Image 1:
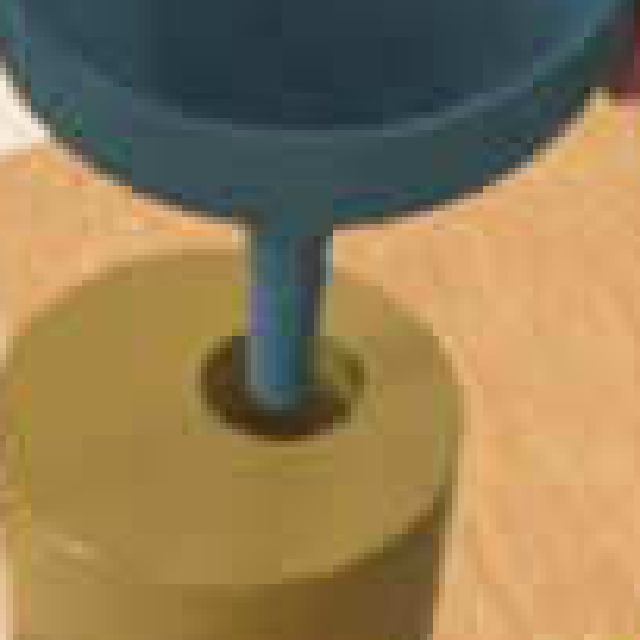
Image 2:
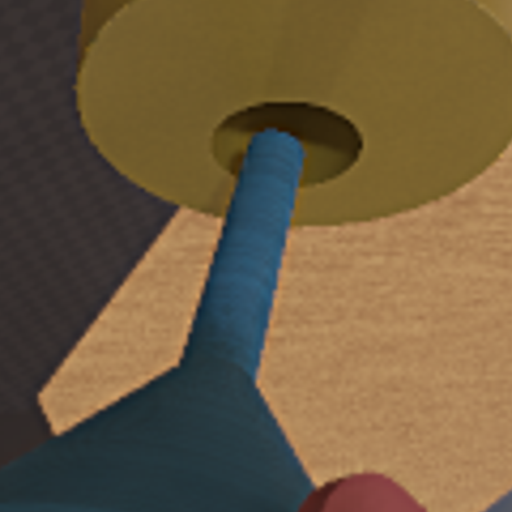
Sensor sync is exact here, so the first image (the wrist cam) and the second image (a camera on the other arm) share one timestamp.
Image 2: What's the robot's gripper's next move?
Tilt the held funnel's rear end 10° to the right and 11° away from the viewer, pivoting on its leading end. Then push it straight in.
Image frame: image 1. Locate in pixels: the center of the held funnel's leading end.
[280, 382]
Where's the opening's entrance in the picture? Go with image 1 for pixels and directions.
[281, 381]
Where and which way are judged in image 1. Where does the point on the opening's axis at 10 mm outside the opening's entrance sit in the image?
[285, 309]
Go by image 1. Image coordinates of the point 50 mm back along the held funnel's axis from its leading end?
[298, 61]
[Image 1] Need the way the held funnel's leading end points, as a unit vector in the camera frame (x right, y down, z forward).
[0.04, 0.38, 0.93]
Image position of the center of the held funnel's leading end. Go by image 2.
[276, 151]
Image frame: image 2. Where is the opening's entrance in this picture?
[286, 146]
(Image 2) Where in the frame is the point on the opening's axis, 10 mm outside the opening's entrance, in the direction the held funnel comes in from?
[285, 222]
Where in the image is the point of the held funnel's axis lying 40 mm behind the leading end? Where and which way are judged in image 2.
[198, 445]
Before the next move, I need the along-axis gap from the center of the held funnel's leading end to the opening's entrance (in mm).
2 mm
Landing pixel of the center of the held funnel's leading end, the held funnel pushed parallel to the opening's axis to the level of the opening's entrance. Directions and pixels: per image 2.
[276, 140]
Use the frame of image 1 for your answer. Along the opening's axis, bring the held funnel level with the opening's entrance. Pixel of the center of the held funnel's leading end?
[280, 392]
